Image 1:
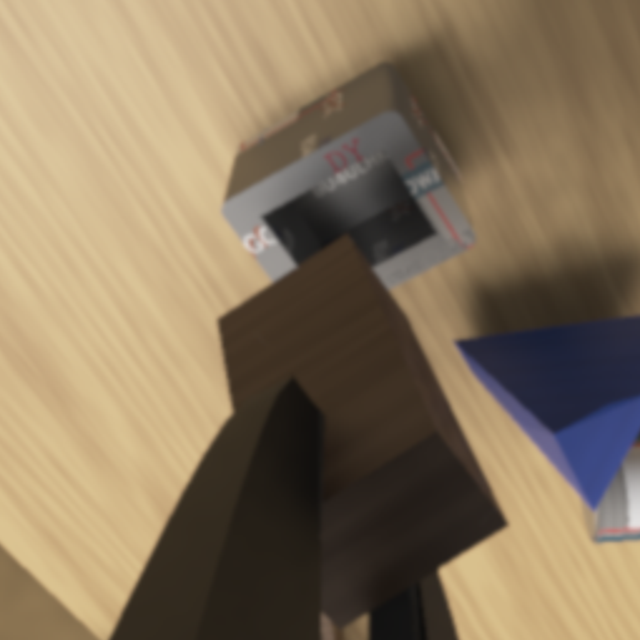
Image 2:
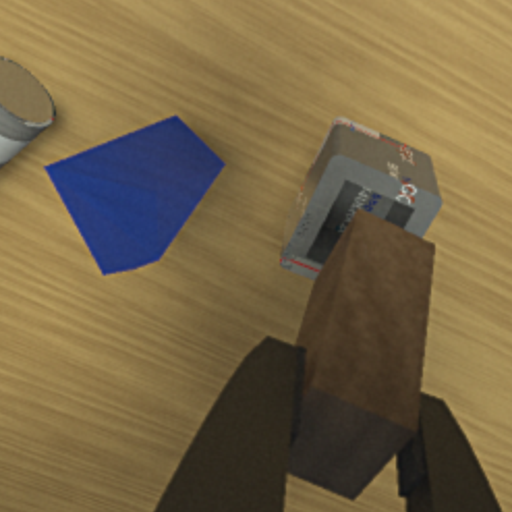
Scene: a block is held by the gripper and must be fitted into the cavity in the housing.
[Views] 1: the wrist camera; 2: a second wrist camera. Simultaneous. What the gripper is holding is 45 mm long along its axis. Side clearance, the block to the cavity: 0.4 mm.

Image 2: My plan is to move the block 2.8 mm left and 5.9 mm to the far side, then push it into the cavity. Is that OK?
No. Tilt the block's tail end 10° right and 7° to the near side, pivoting on its tip. Then make that move, and slide it straight in.
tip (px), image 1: [313, 316]
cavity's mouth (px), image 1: [349, 225]
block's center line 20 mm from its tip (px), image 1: [340, 397]
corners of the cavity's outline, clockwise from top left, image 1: [260, 216], [383, 148], [438, 233], [318, 296]
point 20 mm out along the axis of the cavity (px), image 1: [350, 288]
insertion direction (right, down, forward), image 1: [0.00, -0.45, 0.89]
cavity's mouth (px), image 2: [359, 233]
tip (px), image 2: [372, 263]
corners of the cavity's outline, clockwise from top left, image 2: [345, 179], [415, 208], [371, 283], [305, 257]
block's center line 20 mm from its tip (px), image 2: [358, 332]
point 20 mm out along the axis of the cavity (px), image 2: [360, 281]
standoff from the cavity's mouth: 22.0 mm
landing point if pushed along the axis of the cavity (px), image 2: [370, 211]
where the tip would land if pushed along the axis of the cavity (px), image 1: [317, 244]
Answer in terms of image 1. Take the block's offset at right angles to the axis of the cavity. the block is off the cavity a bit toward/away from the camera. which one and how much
away, 3.8 mm
